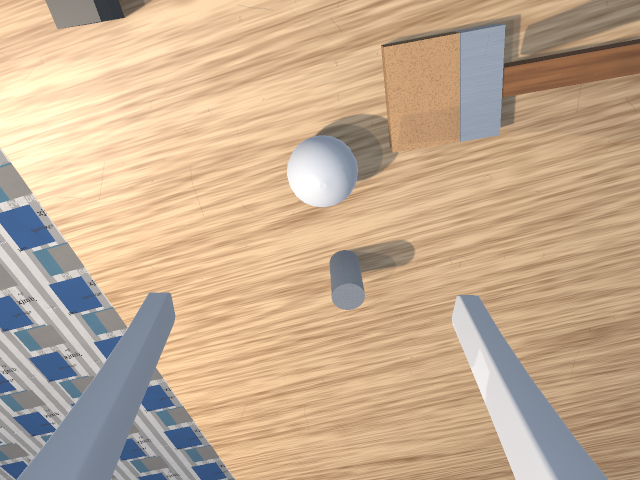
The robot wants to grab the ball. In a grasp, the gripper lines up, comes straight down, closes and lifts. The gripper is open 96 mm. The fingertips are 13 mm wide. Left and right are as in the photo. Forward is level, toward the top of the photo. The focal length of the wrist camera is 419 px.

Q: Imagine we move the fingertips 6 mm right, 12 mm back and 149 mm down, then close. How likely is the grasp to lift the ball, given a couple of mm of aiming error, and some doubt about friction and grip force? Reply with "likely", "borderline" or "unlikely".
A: likely

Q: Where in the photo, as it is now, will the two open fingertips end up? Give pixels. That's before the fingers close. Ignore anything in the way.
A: (250, 173) and (394, 175)

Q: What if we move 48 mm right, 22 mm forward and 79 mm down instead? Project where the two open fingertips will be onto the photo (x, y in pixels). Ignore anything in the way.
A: (314, 160) and (514, 163)

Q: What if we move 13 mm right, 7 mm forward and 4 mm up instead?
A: (205, 295) and (500, 298)

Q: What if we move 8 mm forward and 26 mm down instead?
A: (189, 245) and (437, 248)

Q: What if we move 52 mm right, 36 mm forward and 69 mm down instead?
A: (323, 136) and (539, 140)
